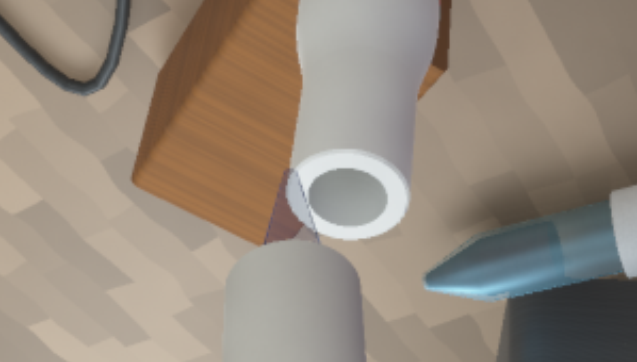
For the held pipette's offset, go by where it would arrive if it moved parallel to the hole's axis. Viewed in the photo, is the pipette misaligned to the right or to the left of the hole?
Left
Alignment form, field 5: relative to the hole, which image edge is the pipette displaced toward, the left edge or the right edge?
Left edge
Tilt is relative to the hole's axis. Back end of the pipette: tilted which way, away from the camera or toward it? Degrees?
Toward the camera, 6°
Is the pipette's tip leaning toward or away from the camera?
It's leaning away from the camera.
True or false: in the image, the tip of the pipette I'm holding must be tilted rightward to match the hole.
True
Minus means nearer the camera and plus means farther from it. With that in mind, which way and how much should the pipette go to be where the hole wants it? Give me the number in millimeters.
+8.6 mm
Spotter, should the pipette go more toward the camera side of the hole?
No
